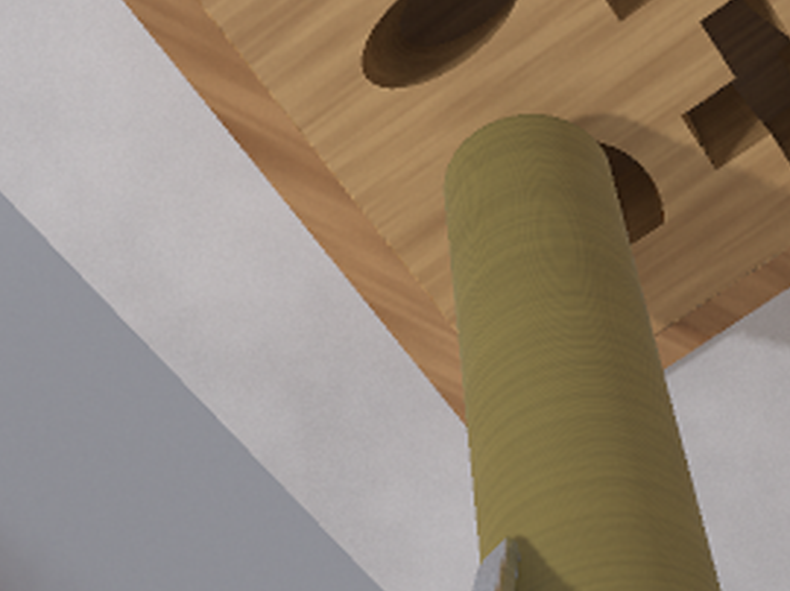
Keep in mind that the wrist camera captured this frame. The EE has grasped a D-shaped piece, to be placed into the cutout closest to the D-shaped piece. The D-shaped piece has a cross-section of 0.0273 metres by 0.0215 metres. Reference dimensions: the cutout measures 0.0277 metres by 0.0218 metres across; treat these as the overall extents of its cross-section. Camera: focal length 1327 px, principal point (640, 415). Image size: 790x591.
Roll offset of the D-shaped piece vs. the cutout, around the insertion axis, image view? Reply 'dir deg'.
ccw 14
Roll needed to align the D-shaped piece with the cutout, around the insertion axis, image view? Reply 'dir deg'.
cw 14
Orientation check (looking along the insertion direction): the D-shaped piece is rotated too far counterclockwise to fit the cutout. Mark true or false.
True
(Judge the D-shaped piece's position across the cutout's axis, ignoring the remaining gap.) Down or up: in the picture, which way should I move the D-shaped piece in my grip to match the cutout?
down
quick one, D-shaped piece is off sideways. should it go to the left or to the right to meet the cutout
to the right
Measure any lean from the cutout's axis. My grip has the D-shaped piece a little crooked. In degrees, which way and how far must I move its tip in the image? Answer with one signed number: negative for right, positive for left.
-6°
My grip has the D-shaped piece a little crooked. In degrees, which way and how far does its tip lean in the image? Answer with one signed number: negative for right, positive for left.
6°
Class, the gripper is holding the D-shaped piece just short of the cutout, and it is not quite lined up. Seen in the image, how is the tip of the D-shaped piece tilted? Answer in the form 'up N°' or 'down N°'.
up 21°
